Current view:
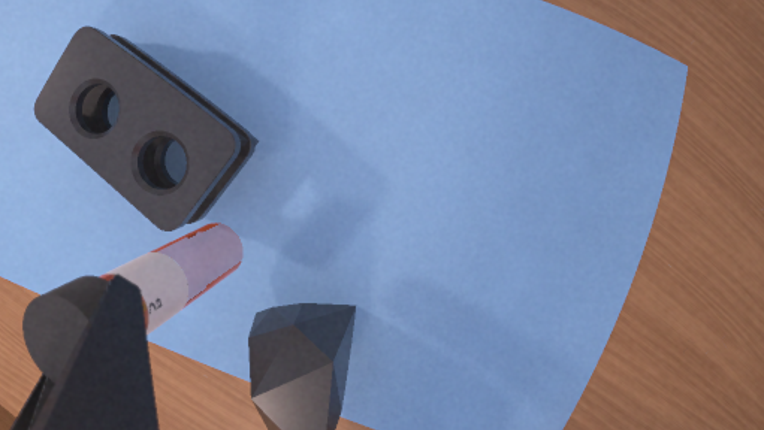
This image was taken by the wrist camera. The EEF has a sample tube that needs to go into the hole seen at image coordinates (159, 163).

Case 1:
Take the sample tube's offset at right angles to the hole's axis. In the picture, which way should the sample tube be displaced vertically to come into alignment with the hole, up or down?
Up
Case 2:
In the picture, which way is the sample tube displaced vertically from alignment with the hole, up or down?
Down
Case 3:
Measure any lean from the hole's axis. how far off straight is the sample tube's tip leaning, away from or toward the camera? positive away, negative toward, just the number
-6°
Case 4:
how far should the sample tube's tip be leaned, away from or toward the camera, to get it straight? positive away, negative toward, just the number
+6°
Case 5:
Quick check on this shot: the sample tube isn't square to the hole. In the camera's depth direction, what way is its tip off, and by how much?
Toward the camera, 6°
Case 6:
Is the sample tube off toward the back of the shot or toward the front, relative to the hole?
Toward the front
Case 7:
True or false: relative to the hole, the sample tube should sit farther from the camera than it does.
True
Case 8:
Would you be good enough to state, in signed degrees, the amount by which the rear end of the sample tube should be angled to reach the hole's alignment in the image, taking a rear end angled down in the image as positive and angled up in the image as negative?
-2°
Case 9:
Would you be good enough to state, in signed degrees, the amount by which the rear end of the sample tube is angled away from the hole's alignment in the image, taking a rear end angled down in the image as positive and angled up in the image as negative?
+2°
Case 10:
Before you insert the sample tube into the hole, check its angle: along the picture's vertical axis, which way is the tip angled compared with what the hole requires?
Up
